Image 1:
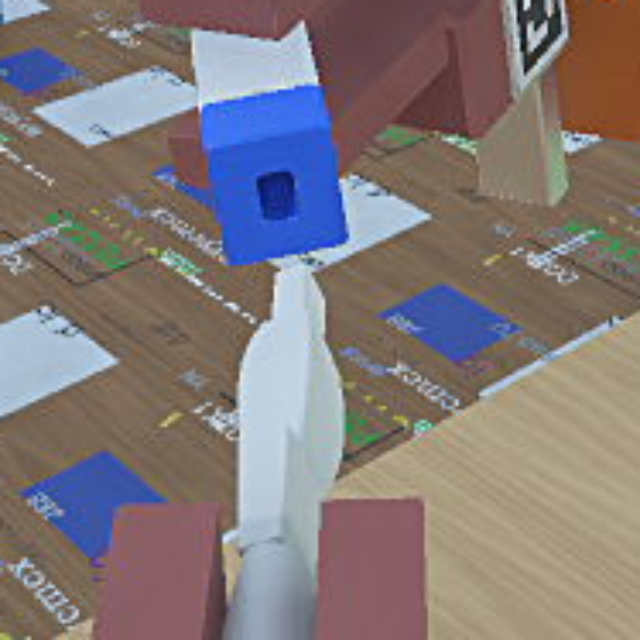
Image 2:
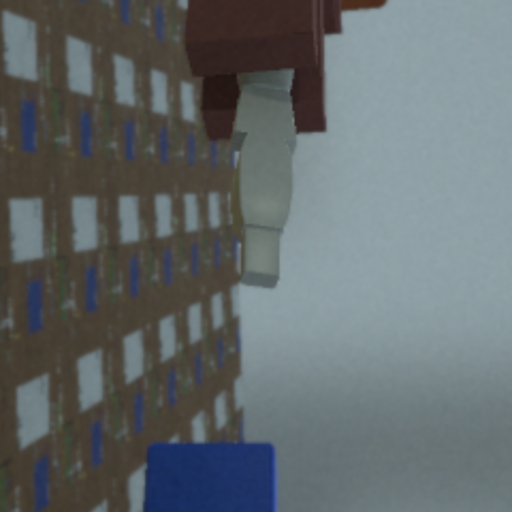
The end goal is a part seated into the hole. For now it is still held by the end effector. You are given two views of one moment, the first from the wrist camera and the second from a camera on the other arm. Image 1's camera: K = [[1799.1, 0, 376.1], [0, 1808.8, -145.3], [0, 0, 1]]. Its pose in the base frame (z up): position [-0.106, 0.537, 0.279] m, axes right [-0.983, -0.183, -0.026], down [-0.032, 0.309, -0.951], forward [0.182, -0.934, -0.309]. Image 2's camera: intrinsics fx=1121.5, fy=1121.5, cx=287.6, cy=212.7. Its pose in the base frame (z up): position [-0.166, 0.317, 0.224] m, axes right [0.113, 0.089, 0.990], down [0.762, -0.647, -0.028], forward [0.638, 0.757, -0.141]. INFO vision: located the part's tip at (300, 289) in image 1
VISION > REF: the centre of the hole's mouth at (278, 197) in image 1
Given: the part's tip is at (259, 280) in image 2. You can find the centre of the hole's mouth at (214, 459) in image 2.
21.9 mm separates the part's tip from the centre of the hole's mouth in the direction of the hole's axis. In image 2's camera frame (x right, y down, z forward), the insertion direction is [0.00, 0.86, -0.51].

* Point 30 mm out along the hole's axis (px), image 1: (315, 400)
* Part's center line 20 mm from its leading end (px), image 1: (287, 458)
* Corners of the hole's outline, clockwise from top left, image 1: (255, 176), (291, 169), (300, 217), (264, 224)
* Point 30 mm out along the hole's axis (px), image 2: (222, 224)
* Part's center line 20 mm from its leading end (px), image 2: (262, 157)
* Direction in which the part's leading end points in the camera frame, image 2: [0.00, 0.77, -0.64]
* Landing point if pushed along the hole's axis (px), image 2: (257, 458)
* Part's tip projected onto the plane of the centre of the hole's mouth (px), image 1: (274, 152)
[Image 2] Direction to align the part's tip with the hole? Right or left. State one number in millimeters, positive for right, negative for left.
-4.7
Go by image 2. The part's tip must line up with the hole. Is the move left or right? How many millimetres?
4.7 mm left
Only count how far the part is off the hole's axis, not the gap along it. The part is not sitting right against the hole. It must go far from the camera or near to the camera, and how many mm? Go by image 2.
Far from the camera, by 0.8 mm.
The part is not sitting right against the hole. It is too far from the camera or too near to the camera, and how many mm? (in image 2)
Too near to the camera, by 0.8 mm.
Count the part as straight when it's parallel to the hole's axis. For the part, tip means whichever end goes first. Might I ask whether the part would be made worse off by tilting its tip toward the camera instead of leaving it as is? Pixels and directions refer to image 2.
Yes
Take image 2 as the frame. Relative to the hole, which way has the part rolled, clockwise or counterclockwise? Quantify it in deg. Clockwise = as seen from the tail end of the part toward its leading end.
14° counterclockwise
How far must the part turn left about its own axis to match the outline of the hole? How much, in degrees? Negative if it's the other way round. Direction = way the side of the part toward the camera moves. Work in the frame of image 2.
14
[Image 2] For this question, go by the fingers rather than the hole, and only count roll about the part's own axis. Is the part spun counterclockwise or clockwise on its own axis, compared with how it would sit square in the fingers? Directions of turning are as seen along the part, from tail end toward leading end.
Counterclockwise
